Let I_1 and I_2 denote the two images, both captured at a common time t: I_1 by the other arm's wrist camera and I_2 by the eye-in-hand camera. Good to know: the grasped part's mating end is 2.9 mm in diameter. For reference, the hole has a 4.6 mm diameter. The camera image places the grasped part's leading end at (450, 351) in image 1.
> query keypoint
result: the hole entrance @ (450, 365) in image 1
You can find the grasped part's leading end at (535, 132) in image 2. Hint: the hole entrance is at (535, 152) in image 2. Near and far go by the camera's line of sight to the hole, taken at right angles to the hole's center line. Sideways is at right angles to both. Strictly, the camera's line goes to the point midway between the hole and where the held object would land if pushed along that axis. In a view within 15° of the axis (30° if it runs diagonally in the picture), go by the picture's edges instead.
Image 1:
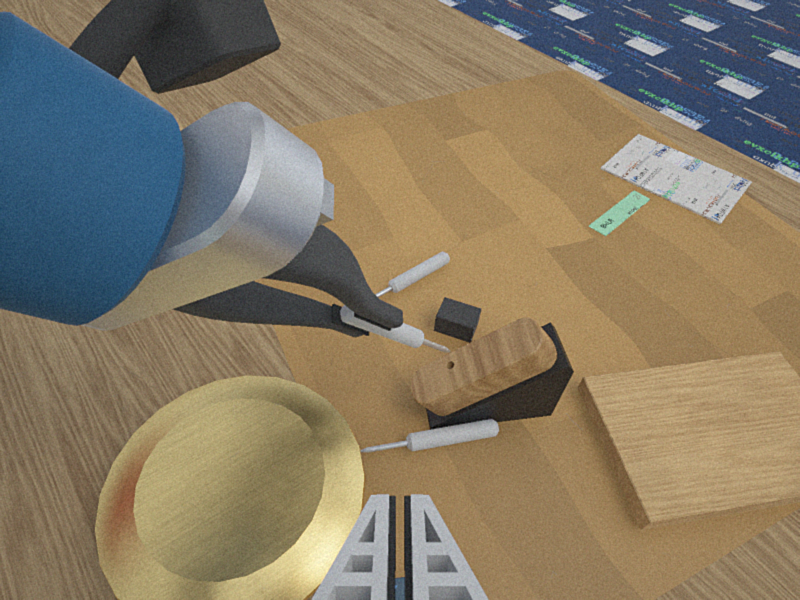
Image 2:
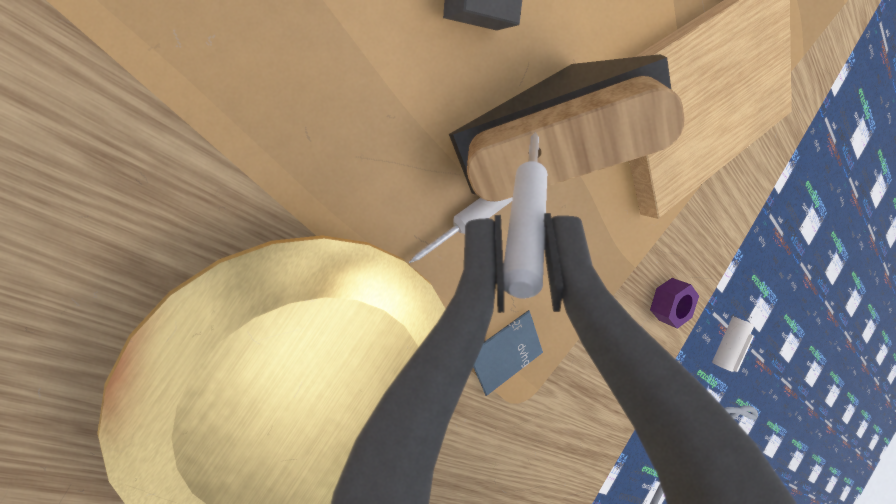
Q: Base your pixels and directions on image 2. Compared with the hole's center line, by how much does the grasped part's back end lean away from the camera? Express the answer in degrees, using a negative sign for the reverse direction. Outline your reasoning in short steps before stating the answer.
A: Leading end at (535, 132)
50 mm back along its center line: (527, 217)
If it were straight, that would be at (552, 191)
The difference has a component of 20.1 px away from the camera
At about 3.38 px/mm, that's 20.1 / 3.38 = 5.9 mm
Its back end leans asin(5.9 / 50) = 7° that way, so its leading end points towards the camera
Answer: 7
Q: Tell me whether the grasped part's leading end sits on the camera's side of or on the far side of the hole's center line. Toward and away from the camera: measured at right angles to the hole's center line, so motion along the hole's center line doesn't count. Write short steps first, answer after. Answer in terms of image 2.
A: Image 2: leading end at (535, 132), hole at (535, 152)
Image 1: leading end at (450, 351), hole at (450, 365)
Let g be the gap along the axis, d the offset away from image 2's camera, and s the offset to the right in image 2
s ≈ 1.9 mm
In image 2 it looks -6.7 mm out along the axis: 0.35 g + 0.94 d - 0.02 s = -6.7
In image 1 it looks 4.5 mm out along the axis: 0.62 g - 0.67 d - 0.42 s = 4.5
Solving: g = 0.6 mm, d = -7.3 mm
Answer: Camera's side
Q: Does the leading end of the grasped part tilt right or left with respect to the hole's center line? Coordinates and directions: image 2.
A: Right
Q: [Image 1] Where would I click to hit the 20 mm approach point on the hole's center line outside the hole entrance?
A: (431, 349)
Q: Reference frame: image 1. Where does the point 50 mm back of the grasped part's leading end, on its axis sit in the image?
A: (387, 327)
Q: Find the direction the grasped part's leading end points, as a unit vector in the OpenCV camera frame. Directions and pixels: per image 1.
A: [0.66, 0.30, 0.69]
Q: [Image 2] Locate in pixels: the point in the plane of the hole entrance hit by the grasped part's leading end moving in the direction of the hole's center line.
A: (535, 132)
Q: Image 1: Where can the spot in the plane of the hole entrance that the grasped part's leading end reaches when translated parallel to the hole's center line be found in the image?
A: (450, 352)
